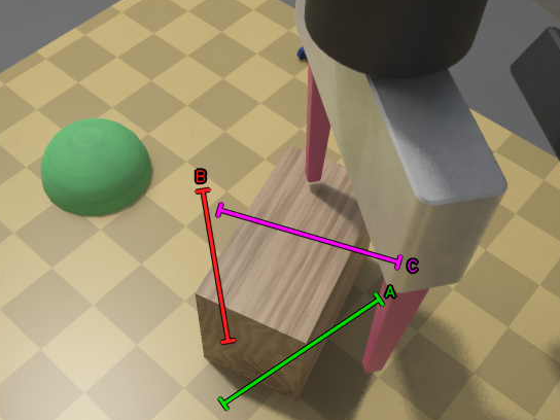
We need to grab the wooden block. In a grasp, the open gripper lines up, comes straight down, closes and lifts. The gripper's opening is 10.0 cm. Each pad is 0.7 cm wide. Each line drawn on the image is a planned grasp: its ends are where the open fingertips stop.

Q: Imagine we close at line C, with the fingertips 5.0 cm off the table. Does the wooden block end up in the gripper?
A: Yes.
